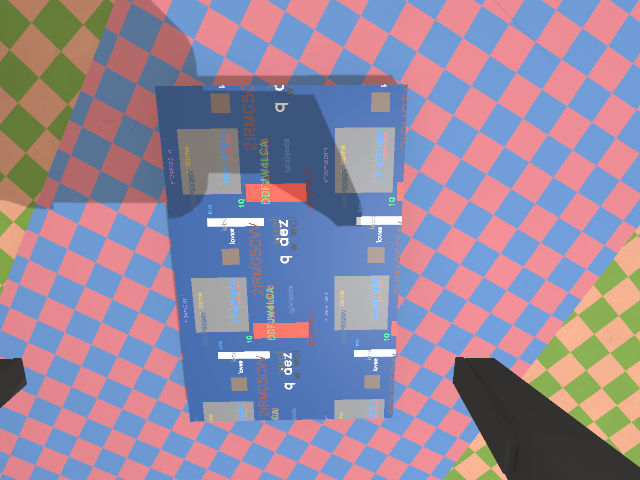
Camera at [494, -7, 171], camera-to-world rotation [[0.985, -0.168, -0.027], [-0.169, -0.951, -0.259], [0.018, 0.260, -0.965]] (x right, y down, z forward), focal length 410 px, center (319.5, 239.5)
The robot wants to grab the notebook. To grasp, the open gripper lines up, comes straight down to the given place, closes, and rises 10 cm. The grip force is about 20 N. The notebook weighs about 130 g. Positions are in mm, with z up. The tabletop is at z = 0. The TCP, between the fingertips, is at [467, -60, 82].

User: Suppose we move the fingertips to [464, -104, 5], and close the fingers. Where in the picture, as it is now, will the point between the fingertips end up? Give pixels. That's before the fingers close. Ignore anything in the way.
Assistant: [285, 360]

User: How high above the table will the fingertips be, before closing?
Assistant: 5 mm

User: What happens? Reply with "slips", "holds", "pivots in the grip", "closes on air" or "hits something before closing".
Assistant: holds
